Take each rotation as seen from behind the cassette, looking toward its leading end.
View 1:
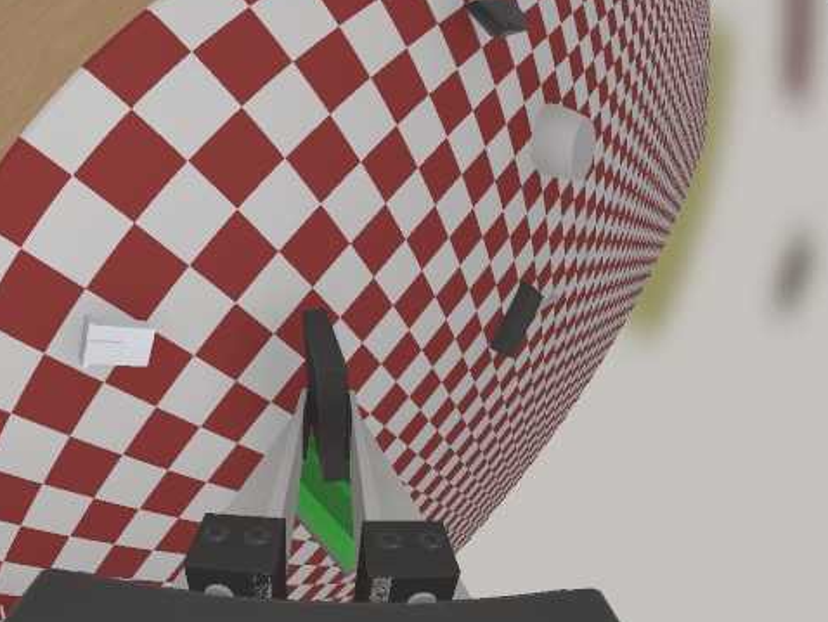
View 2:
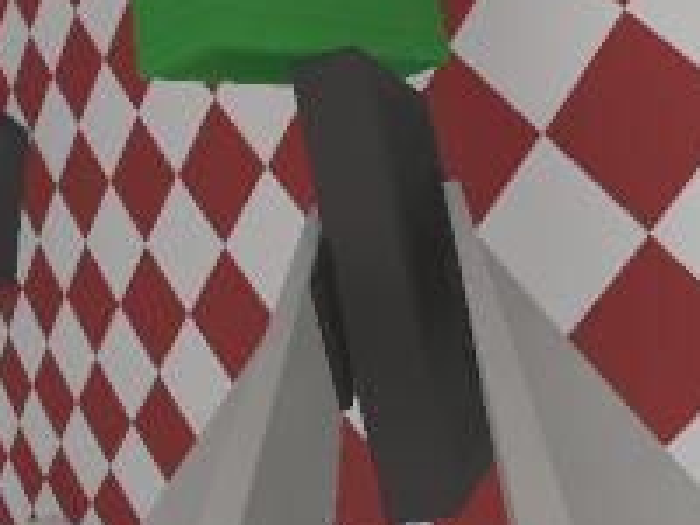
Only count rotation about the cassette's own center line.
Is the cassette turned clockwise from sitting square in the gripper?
No
